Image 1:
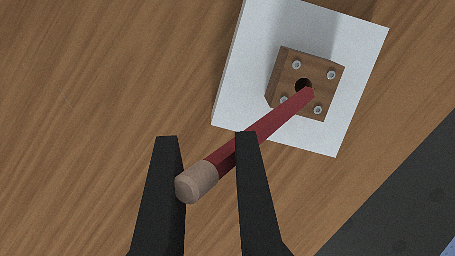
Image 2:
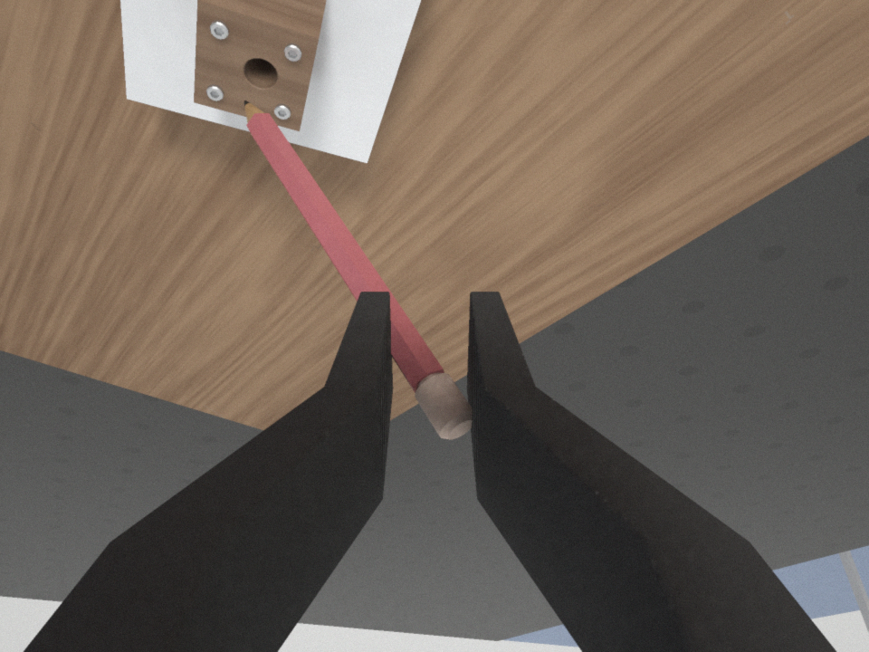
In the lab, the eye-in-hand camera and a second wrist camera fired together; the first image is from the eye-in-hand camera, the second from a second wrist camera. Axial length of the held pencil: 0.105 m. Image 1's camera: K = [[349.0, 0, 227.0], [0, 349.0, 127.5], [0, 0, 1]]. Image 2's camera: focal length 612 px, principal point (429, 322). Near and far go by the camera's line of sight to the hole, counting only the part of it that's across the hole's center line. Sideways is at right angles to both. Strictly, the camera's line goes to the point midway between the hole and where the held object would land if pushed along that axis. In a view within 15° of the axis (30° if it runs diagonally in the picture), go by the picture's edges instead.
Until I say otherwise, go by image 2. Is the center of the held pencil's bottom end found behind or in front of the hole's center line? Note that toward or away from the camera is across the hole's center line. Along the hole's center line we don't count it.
behind

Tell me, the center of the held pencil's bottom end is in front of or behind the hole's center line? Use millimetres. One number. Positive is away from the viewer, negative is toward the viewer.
1.9
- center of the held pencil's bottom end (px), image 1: (313, 88)
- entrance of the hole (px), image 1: (303, 86)
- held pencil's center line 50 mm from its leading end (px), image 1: (274, 119)
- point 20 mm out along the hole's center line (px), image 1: (313, 95)
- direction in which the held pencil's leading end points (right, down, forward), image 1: [0.48, -0.31, 0.82]
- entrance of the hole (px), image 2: (260, 74)
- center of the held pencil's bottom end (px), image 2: (245, 101)
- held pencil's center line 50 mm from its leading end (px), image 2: (326, 224)
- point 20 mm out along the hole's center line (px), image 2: (247, 121)
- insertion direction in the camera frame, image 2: [0.00, -0.81, 0.58]
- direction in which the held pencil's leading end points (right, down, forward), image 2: [-0.50, -0.71, 0.51]
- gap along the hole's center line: 10.5 mm
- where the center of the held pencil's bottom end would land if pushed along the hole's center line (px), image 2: (252, 77)
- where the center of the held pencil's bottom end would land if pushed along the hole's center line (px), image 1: (308, 84)
